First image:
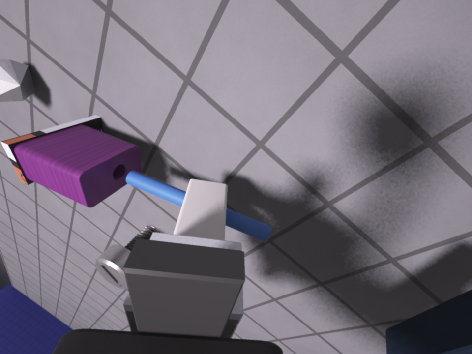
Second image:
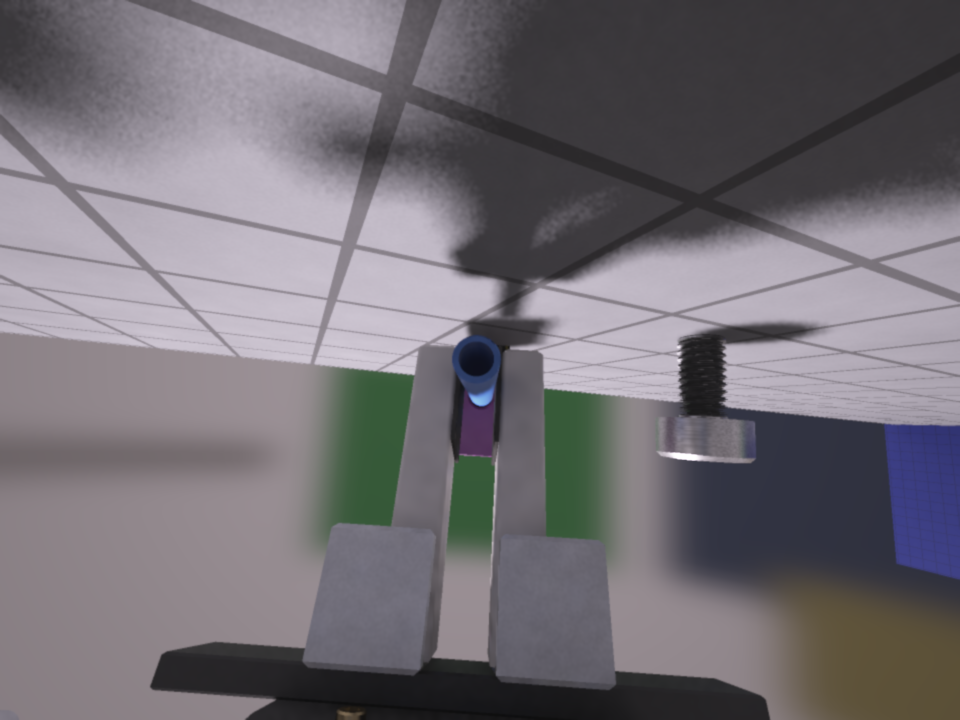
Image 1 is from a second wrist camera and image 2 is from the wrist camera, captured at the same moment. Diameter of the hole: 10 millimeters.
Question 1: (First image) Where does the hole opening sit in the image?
(120,172)

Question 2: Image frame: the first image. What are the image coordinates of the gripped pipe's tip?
(131,177)

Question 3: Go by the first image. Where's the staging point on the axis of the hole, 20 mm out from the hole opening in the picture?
(146,183)

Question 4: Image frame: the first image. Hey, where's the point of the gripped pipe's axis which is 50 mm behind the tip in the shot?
(200,206)

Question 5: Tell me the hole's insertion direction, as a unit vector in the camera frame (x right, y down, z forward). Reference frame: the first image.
[-0.92, -0.35, 0.17]

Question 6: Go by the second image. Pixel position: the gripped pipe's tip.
(481,394)

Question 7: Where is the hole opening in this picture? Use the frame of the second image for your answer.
(481,395)

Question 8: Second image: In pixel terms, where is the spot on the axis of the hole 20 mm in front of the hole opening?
(480,392)

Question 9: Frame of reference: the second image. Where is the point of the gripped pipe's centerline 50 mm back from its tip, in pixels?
(479,381)

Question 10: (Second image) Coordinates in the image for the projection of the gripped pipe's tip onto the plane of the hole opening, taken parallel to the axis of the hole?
(481,395)

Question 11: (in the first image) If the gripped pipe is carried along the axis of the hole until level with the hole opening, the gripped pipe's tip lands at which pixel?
(120,172)

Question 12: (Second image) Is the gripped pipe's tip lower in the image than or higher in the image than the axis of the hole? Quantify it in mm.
higher, 0.1 mm

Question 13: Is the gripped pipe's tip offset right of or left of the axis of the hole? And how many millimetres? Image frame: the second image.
right, 0.2 mm

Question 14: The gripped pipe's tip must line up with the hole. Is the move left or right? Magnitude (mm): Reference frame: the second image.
left, 0.2 mm

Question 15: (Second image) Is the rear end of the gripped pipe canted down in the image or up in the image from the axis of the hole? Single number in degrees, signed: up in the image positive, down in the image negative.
0

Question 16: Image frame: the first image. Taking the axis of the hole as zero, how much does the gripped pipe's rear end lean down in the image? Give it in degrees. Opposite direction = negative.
0
